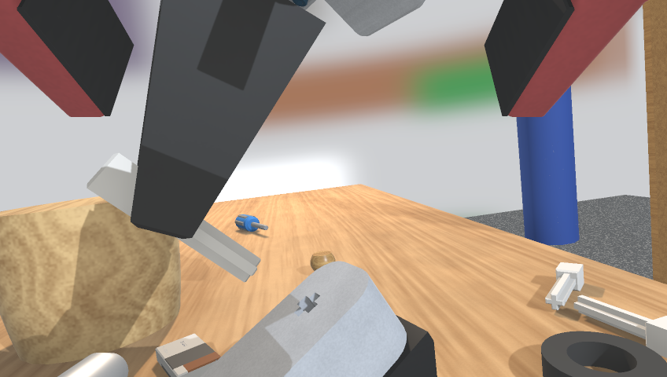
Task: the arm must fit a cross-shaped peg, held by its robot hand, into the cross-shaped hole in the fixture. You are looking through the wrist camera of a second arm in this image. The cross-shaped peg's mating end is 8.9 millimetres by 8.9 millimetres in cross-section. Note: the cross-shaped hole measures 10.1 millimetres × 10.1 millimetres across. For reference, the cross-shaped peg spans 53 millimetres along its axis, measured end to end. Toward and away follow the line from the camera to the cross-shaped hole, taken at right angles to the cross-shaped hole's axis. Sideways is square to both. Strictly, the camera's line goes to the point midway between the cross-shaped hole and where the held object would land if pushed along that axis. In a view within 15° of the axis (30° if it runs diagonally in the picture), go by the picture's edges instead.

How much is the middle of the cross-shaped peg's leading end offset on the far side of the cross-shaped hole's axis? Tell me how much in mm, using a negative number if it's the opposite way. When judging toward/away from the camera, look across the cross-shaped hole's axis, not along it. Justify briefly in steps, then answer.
Tip at x=253, y=270, cross-shaped hole at x=307, y=304
Gap along the axis ≈ 22.5 mm
Pushed straight in, it lands at x=291, y=319
Its miss has a component of 1.2 px toward the camera
Scale that way ≈ 1.42 px/mm
Offset = 1.2 / 1.42 = 0.8 mm
Answer: -0.8
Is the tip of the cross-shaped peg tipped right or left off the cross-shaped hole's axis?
right
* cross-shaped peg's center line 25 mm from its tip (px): x=187, y=226
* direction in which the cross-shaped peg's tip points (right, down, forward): [0.76, 0.60, 0.26]
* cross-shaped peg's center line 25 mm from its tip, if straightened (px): x=205, y=210
